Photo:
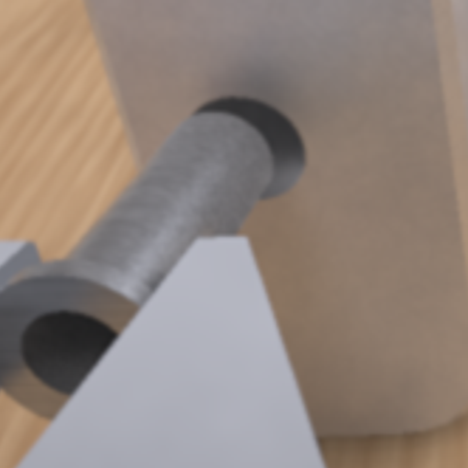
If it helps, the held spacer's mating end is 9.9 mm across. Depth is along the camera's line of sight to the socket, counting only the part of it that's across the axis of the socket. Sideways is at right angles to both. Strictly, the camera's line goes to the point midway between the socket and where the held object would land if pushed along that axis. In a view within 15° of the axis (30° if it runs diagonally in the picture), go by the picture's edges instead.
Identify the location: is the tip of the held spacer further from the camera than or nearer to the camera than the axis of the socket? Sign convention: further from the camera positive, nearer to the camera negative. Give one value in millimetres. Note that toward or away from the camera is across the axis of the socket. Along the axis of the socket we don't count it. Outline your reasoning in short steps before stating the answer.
Tip at x=220, y=159, socket at x=245, y=149
Gap along the axis ≈ 6.0 mm
Pushed straight in, it lands at x=239, y=128
Its miss has a component of 16.4 px nearer to the camera
Scale that way ≈ 8.15 px/mm
Offset = 16.4 / 8.15 = 2.0 mm
Answer: -2.0

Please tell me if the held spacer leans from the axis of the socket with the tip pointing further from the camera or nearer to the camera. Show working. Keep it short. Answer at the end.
Tip at x=220, y=159
30 mm back along its center line: x=81, y=348
If it were straight, that would be at x=91, y=374
The difference has a component of 18.7 px nearer to the camera
At about 10.14 px/mm, that's 18.7 / 10.14 = 1.8 mm
Its tail end leans asin(1.8 / 30) = 3° that way, so its tip points further from the camera
Answer: Further

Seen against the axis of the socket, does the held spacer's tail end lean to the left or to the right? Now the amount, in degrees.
3° left

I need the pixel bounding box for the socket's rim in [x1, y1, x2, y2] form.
[183, 96, 305, 200]

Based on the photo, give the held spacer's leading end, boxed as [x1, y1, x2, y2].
[168, 112, 272, 203]
